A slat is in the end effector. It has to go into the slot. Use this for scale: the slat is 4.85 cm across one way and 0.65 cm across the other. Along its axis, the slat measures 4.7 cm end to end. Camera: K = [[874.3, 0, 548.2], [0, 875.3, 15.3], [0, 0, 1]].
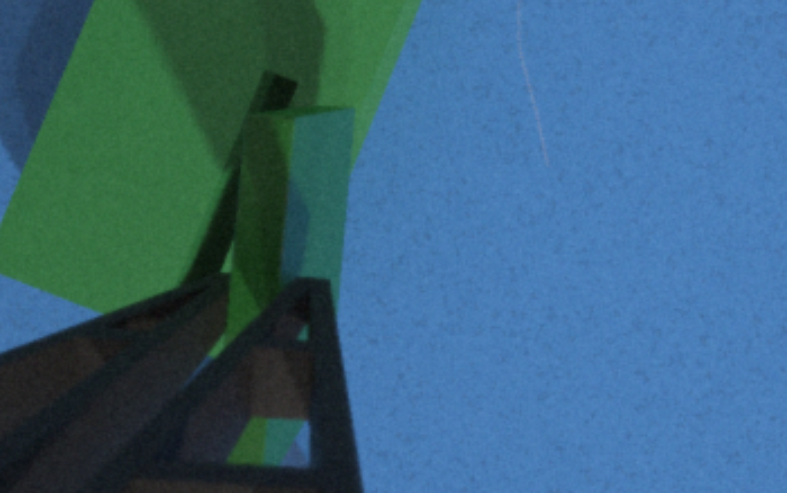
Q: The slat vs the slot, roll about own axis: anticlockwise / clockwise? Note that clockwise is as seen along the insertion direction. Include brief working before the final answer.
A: Across its leading end, its midline runs from (308, 237) to (344, 239)
Matched to the slot, that would run from (310, 232) to (343, 245)
So it's rolled about 18° anticlockwise
Answer: Anticlockwise

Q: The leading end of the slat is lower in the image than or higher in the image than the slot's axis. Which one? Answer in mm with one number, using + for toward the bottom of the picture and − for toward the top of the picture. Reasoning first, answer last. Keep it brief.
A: Leading end at (326, 238), slot at (233, 192)
Gap along the axis ≈ 11.7 mm
Pushed straight in, it lands at (339, 224)
Its miss has a component of 33.1 px toward the bottom of the picture
Scale that way ≈ 5.1 px/mm
Offset = 33.1 / 5.1 = 6.5 mm
Answer: 6.5

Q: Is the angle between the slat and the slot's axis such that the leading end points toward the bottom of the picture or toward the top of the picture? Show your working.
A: Leading end at (326, 238)
30 mm back along its center line: (285, 274)
If it were straight, that would be at (283, 287)
The difference has a component of 12.4 px toward the top of the picture
At about 6.71 px/mm, that's 12.4 / 6.71 = 1.8 mm
Its tail end leans asin(1.8 / 30) = 3° that way, so its leading end points toward the bottom of the picture
Answer: Down

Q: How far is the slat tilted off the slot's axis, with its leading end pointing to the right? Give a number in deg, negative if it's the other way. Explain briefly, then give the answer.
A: Leading end at (326, 238)
30 mm back along its center line: (285, 274)
If it were straight, that would be at (283, 287)
The difference has a component of 2.5 px to the right
At about 6.74 px/mm, that's 2.5 / 6.74 = 0.4 mm
Its tail end leans asin(0.4 / 30) = 1° that way, so its leading end points to the left
Answer: -1
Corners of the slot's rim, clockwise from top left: (264, 69), (298, 82), (202, 316), (168, 302)
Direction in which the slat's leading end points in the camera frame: [-0.05, 0.08, 1.00]
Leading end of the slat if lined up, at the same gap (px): (213, 204)
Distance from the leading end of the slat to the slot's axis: 21.6 mm
